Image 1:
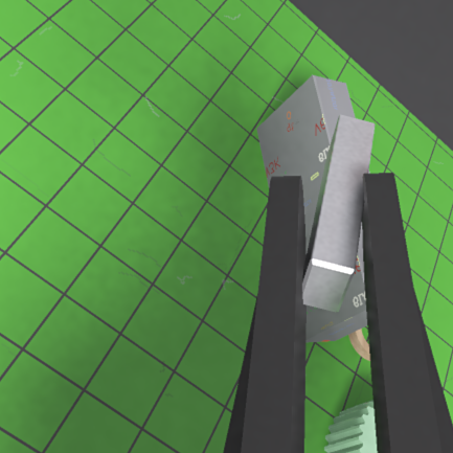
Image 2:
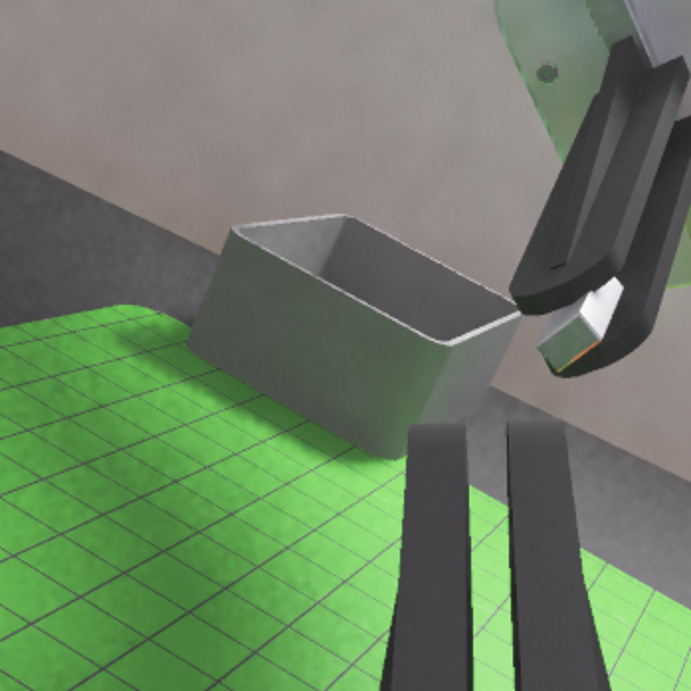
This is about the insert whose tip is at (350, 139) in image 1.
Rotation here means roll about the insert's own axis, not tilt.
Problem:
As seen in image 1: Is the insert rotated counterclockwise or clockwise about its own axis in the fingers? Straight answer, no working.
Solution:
clockwise
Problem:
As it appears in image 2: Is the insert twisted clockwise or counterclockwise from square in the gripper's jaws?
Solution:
counterclockwise
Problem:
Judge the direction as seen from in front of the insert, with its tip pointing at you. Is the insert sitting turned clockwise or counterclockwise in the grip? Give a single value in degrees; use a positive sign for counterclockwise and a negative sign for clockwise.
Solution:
14.6
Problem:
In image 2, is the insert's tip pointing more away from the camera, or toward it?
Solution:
toward
